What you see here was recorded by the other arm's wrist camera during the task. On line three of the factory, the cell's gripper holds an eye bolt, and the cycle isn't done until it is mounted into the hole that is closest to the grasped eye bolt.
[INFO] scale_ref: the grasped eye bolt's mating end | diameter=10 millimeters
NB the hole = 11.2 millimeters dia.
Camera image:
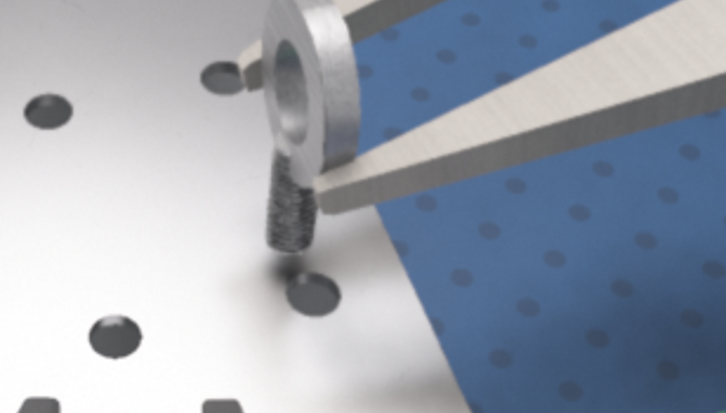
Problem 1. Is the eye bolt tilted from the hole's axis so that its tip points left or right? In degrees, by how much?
3 degrees right
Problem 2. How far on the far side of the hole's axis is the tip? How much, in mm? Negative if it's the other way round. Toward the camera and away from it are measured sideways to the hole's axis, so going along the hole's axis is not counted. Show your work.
Tip at (288, 238), hole at (313, 294)
Gap along the axis ≈ 7.1 mm
Pushed straight in, it lands at (284, 260)
Its miss has a component of 28.1 px to the far side
Scale that way ≈ 3.94 px/mm
Offset = 28.1 / 3.94 = 7.1 mm
=> 7.1
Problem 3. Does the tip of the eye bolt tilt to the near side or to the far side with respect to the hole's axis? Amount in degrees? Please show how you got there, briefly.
Tip at (288, 238)
50 mm back along its center line: (316, 22)
If it were straight, that would be at (326, 40)
The difference has a component of 16.3 px to the far side
At about 4.31 px/mm, that's 16.3 / 4.31 = 3.8 mm
Its rear end leans asin(3.8 / 50) = 4° that way, so its tip points to the near side
=> 4 degrees to the near side
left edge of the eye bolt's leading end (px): (264, 234)
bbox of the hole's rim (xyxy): [285, 272, 341, 317]
